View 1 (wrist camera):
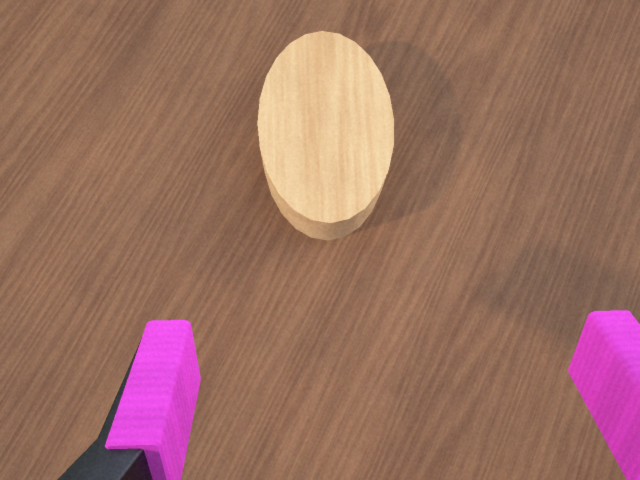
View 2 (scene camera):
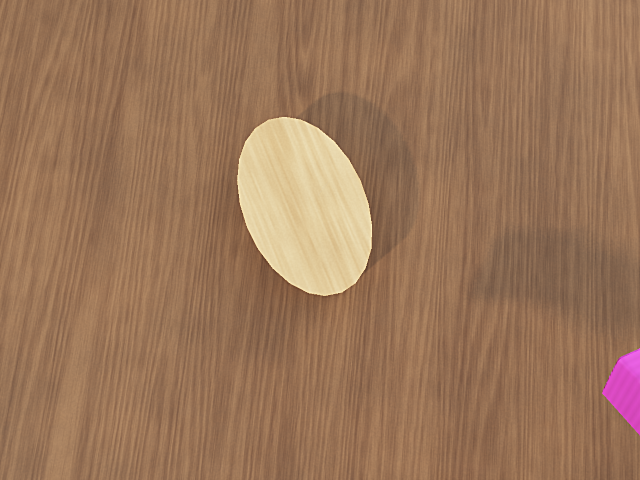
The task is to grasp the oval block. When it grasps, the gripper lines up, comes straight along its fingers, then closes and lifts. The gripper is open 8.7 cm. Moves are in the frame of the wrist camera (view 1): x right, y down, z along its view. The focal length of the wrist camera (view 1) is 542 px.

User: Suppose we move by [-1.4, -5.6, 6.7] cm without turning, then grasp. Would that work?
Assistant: Yes.

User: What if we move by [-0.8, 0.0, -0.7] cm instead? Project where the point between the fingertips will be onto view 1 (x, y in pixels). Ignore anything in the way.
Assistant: [357, 353]

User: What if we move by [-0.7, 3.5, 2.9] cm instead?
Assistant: [348, 452]

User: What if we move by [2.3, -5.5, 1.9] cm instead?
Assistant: [467, 124]
